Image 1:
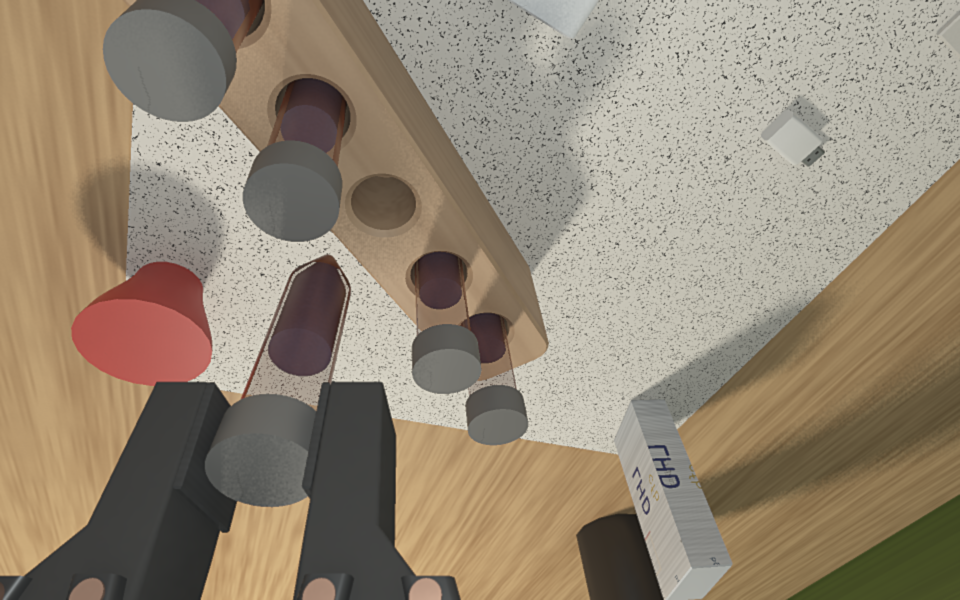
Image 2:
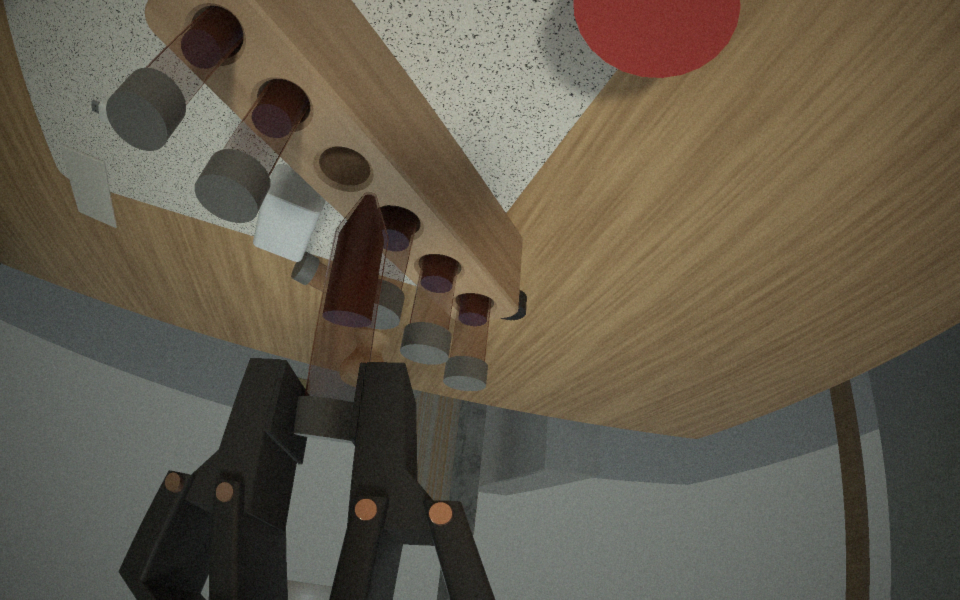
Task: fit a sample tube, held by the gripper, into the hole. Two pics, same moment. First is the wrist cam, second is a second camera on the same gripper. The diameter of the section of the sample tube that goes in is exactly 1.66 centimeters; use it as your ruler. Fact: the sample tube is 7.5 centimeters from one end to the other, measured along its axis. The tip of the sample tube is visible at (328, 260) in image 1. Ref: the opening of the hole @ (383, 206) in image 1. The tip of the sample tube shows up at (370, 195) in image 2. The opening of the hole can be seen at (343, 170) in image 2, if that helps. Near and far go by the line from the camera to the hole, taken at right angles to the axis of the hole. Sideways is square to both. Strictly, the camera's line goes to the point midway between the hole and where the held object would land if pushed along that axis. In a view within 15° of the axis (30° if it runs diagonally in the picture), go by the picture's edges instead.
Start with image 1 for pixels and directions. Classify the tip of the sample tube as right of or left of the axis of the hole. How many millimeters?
14.5 mm left
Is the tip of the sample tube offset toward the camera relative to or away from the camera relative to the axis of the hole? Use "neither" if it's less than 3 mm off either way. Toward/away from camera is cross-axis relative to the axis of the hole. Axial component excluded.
Away
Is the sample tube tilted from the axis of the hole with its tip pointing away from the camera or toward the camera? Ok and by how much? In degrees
8.1° away
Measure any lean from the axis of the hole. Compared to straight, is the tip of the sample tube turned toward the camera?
No
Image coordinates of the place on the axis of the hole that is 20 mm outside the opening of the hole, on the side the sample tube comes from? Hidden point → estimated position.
(382, 247)
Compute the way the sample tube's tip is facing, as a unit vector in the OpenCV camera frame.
[-0.06, -0.56, 0.83]
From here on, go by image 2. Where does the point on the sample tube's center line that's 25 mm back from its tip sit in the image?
(356, 265)
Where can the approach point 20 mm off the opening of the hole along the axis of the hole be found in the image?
(326, 211)
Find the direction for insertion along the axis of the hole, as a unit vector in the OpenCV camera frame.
[0.10, -0.86, 0.50]
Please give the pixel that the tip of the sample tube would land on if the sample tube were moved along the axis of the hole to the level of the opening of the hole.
(383, 159)
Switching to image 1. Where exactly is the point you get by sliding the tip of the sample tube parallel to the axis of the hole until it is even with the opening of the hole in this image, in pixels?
(333, 225)
